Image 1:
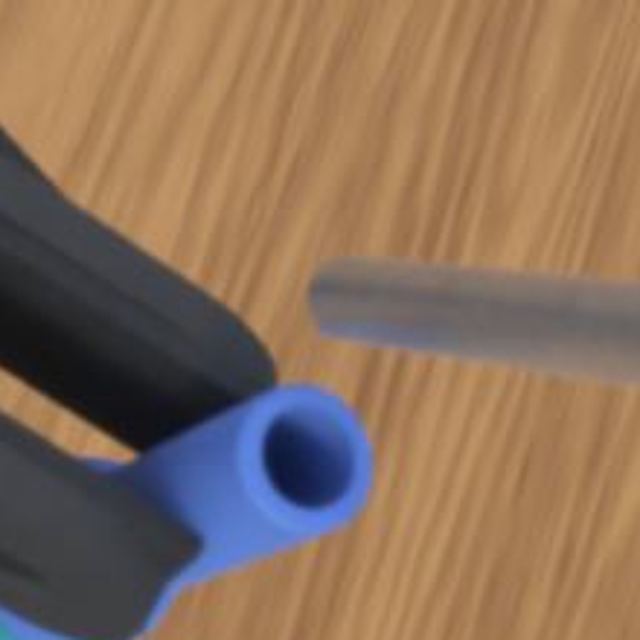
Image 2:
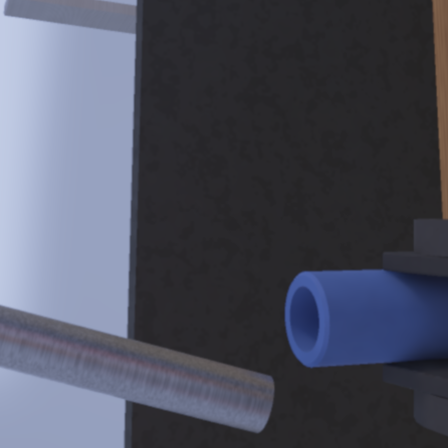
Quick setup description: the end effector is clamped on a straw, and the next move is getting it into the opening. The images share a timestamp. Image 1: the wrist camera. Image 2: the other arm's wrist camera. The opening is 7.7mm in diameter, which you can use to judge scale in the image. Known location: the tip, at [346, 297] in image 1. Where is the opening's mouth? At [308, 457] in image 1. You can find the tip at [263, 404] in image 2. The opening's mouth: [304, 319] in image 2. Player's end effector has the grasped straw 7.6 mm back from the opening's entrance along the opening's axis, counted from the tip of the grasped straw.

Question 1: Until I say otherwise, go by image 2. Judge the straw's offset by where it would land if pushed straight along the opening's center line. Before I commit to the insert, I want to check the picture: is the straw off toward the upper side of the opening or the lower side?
It's off toward the lower side in the picture.
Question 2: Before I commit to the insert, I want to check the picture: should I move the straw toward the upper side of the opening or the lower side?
Move it toward the upper side in the picture.
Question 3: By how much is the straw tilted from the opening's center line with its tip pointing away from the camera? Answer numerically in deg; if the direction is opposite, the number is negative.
-5
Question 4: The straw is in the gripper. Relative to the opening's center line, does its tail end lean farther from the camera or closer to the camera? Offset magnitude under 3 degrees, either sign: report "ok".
Farther
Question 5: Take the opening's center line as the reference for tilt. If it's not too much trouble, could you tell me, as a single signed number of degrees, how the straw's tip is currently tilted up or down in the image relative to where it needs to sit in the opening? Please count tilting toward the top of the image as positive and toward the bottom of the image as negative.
-17°
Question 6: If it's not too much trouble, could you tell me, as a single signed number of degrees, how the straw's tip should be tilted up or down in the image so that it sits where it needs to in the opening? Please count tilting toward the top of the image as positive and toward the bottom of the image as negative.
+17°
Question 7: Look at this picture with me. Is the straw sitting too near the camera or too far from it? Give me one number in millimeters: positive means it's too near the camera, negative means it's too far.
+4.0 mm
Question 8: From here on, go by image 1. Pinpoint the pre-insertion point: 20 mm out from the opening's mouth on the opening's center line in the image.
[449, 395]
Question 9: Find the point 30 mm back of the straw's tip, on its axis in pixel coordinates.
[566, 325]
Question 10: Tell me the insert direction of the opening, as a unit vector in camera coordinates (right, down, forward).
[-0.49, 0.31, 0.81]
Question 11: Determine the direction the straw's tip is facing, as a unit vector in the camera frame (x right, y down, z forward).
[-0.46, 0.01, 0.89]
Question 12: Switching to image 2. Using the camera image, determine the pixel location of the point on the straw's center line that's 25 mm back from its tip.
[35, 345]
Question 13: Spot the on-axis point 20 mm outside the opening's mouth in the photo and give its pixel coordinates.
[137, 326]
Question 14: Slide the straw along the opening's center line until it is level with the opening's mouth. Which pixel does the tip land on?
[326, 399]
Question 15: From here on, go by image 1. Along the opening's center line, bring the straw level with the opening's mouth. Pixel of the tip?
[297, 324]
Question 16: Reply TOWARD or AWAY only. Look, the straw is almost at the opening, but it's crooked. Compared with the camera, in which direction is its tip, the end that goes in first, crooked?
AWAY
